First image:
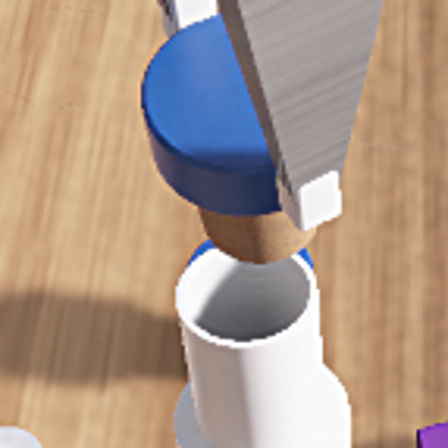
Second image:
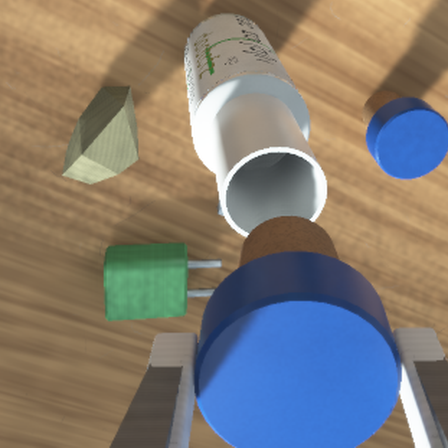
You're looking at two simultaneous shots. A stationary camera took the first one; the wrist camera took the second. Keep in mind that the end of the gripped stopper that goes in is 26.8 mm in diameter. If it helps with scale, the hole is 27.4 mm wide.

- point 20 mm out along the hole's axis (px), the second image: (288, 237)
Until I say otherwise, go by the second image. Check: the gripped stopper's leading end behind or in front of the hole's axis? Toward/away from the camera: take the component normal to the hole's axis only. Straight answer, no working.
behind
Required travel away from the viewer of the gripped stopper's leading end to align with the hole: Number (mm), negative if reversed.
-5
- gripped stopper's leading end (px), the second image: (287, 259)
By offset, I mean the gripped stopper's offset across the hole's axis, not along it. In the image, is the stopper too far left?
Yes
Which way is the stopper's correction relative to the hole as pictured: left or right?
Right
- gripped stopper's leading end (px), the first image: (261, 214)
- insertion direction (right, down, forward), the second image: [-0.17, -0.37, 0.91]
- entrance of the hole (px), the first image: (246, 292)
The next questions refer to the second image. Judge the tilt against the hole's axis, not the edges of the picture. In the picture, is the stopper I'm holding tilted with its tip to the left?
No
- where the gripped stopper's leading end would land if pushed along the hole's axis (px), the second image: (272, 211)
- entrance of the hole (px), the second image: (274, 195)
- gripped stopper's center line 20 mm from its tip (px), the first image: (253, 156)
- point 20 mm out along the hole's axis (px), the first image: (239, 228)
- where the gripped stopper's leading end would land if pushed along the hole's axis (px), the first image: (268, 284)
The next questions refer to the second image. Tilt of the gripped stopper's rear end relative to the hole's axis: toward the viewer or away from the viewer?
toward
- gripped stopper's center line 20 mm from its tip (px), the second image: (292, 310)
